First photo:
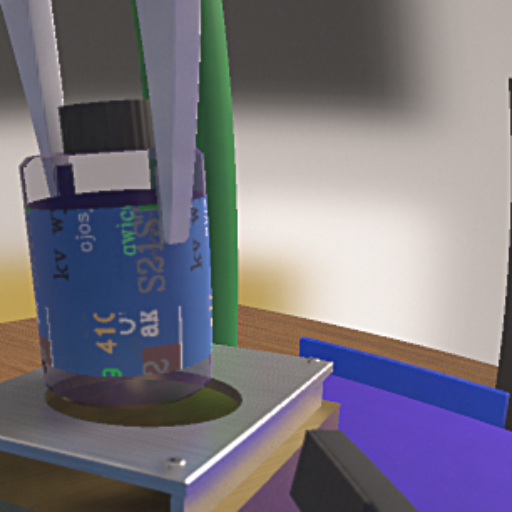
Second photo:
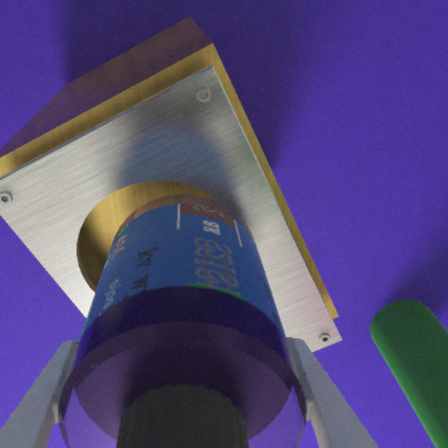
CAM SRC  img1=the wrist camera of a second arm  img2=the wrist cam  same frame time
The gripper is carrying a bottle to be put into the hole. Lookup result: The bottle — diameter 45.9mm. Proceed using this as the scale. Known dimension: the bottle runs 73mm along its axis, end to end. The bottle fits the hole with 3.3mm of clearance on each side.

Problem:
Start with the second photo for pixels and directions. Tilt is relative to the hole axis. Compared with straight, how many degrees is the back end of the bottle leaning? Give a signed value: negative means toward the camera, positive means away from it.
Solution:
-5°
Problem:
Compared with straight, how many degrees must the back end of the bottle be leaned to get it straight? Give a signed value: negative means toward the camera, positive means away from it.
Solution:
+5°
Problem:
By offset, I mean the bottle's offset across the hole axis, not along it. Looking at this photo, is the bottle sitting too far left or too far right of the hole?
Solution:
It's sitting too far right.
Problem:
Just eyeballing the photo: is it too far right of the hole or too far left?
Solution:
It's too far right.
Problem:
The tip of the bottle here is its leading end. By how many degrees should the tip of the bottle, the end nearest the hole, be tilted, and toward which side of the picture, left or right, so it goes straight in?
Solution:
3° to the left
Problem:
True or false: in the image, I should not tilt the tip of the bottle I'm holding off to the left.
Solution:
False
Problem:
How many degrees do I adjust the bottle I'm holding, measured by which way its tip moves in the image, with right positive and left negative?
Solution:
-3°
